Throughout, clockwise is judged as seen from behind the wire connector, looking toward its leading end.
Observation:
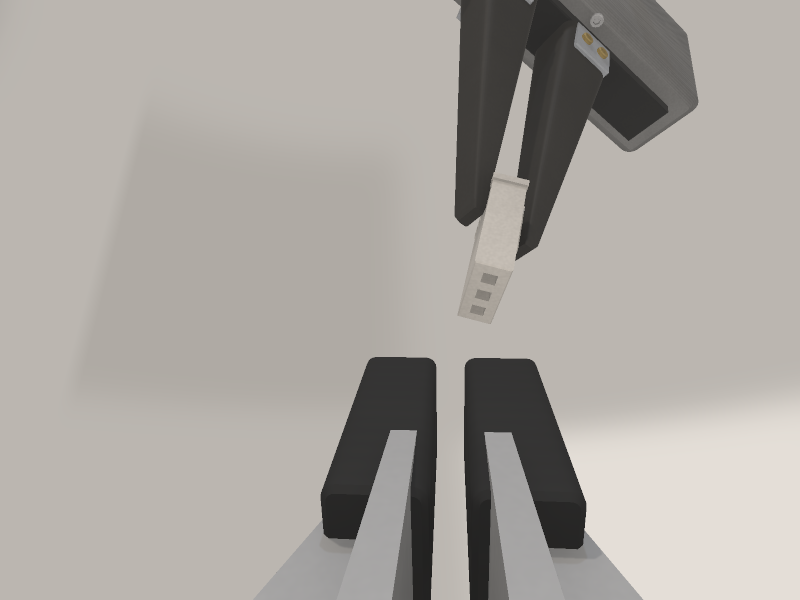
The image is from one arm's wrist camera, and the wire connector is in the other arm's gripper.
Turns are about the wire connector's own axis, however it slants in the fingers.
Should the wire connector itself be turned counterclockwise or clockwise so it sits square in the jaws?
Counterclockwise
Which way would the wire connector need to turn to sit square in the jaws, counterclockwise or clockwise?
Counterclockwise
